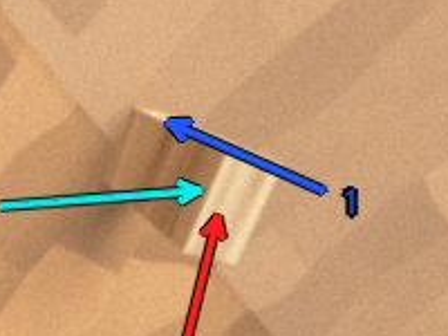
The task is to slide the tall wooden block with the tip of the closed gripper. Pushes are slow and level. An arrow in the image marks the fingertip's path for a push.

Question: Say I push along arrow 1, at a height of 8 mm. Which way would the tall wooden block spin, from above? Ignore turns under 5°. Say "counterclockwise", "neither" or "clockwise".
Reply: counterclockwise
